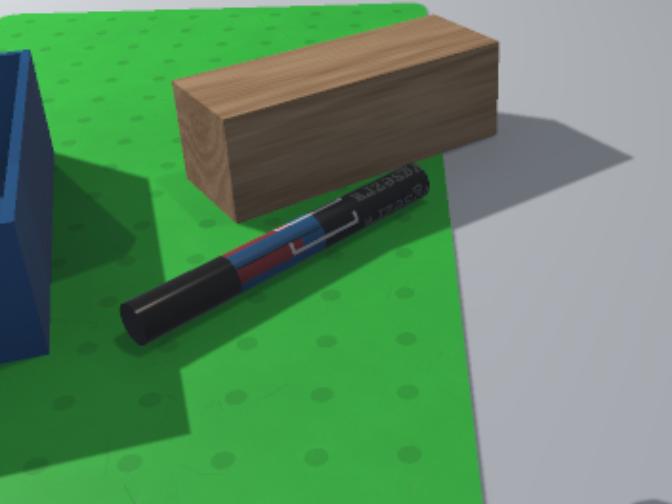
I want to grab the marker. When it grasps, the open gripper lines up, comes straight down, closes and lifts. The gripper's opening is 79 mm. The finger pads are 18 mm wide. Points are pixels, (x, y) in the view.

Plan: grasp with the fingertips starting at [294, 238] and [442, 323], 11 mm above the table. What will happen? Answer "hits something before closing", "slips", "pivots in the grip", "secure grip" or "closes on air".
hits something before closing
